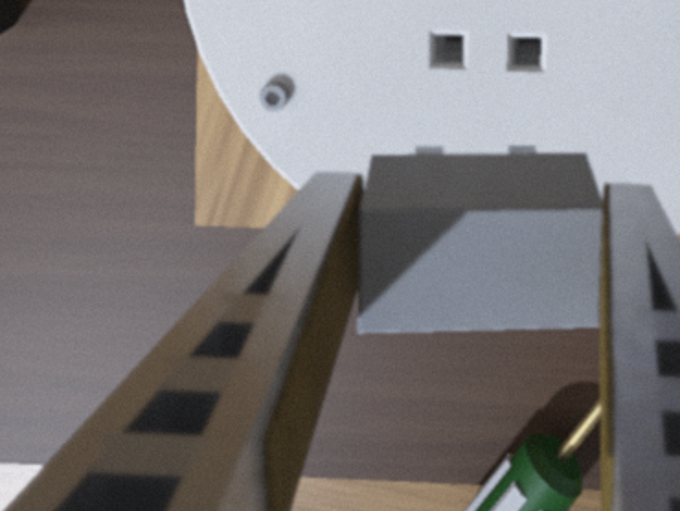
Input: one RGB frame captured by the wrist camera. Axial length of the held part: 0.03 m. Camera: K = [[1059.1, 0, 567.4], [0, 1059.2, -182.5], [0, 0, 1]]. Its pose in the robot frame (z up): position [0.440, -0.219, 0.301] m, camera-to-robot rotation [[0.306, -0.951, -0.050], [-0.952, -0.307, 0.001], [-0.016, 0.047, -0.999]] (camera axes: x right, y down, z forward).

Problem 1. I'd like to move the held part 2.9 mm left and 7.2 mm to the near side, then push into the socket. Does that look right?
Not yet. Tilt the held part's rear end 7.1° left, pivoting on its tip. Then make that move, and guide it straight in.
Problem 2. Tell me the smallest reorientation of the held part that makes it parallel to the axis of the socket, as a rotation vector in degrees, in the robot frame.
[-7, -2, 0]
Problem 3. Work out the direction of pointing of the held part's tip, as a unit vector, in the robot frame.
[-0.03, 0.12, -0.99]
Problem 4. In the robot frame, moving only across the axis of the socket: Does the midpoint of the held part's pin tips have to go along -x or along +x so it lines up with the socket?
+x
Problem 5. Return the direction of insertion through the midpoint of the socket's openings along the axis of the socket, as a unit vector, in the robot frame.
[0.00, 0.00, -1.00]
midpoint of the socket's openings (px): (487, 51)
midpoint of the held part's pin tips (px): (475, 159)
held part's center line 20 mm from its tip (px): (479, 226)
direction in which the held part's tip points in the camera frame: [-0.11, -0.06, 0.99]
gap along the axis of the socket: 24.3 mm
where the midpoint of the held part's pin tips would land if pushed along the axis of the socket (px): (491, 101)
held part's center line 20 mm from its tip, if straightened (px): (457, 225)
